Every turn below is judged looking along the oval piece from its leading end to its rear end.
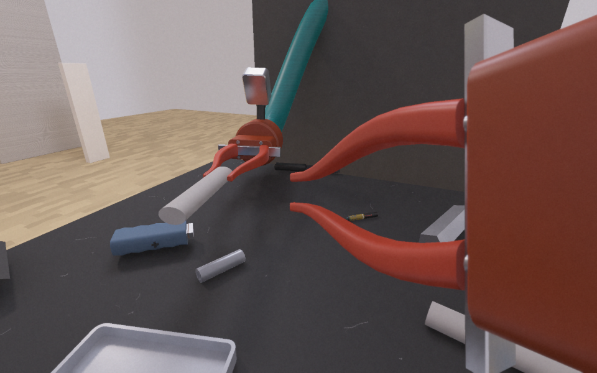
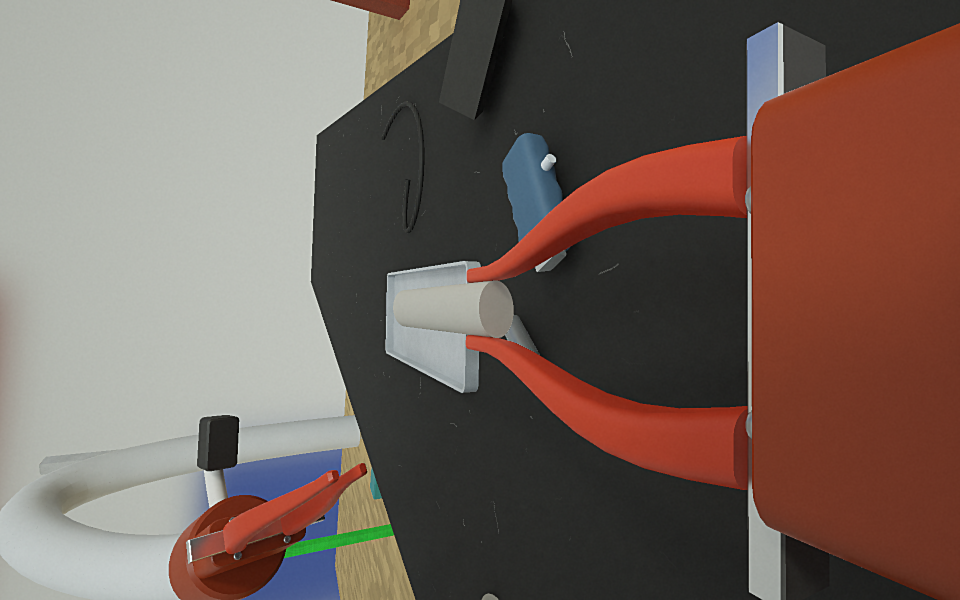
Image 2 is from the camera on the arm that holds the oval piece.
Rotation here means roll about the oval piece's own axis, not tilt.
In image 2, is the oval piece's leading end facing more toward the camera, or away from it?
away

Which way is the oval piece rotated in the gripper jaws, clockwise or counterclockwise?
clockwise
